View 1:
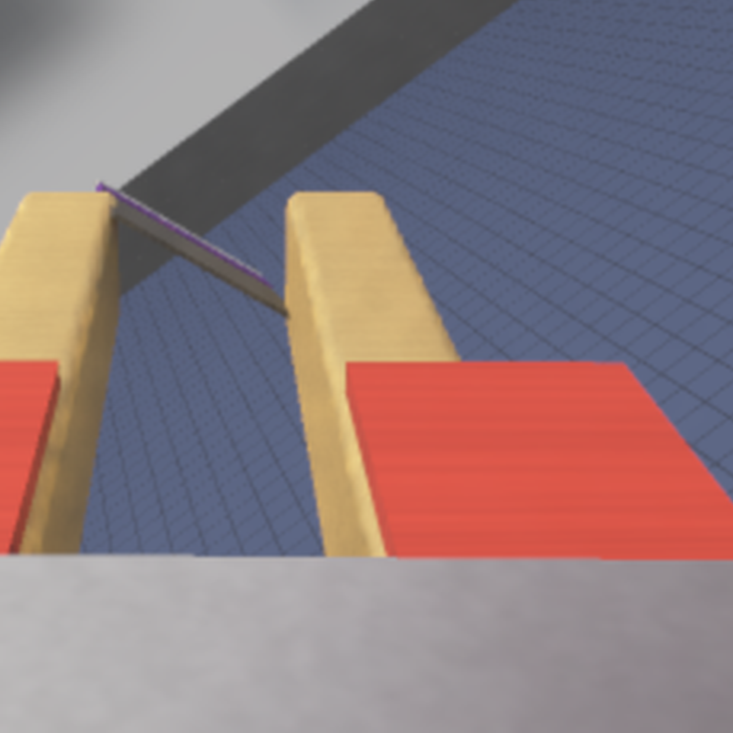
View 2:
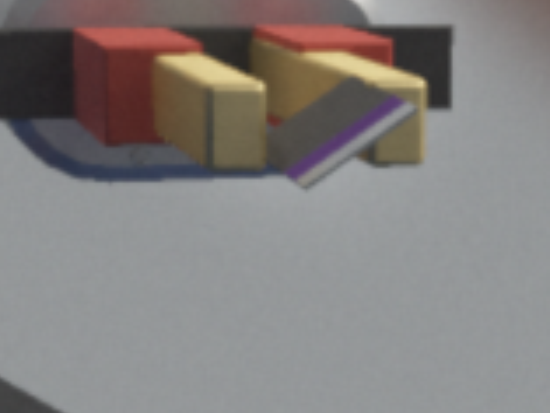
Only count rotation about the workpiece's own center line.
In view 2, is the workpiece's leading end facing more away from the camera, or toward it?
Toward
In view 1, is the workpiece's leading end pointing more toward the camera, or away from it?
Away
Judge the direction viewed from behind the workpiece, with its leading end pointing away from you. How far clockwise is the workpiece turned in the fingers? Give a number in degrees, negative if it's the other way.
31
